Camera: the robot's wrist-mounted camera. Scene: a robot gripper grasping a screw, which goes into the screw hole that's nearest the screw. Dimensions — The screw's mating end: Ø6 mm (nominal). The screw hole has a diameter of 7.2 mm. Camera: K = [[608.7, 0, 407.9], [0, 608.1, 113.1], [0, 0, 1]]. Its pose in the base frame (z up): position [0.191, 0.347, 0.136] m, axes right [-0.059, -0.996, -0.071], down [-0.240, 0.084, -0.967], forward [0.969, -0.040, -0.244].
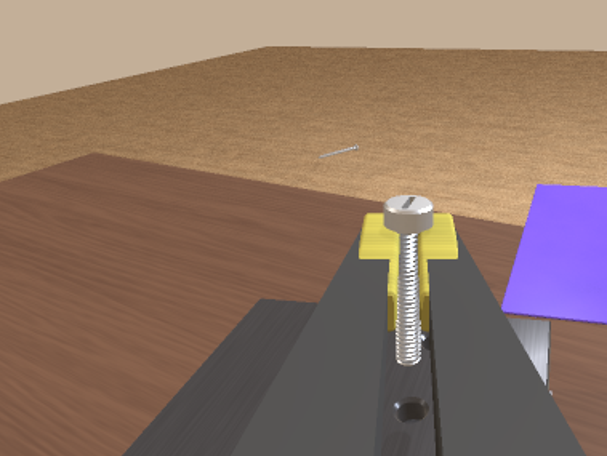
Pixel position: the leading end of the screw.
(407, 359)
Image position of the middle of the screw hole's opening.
(410, 409)
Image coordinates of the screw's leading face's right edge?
(419, 358)
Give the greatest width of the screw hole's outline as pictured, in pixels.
30
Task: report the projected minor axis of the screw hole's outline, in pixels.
21
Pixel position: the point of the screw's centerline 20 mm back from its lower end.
(408, 283)
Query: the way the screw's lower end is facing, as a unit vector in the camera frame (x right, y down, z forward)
[0.00, 0.98, 0.21]
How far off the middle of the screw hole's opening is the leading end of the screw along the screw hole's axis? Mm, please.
11.5 mm
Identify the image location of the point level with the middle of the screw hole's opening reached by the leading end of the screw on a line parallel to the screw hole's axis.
(411, 399)
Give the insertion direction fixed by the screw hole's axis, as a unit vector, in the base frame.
[0.00, 0.00, -1.00]
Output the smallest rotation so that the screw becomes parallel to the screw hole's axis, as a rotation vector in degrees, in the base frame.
[-4, -2, 0]
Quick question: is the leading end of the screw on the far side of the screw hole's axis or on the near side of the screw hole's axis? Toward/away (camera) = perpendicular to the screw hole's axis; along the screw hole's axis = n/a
far side
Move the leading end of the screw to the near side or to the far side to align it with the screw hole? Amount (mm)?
3.5 mm to the near side
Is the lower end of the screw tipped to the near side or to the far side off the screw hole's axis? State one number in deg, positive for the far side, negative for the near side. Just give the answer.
-2
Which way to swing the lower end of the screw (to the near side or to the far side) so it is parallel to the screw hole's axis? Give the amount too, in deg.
2° to the far side
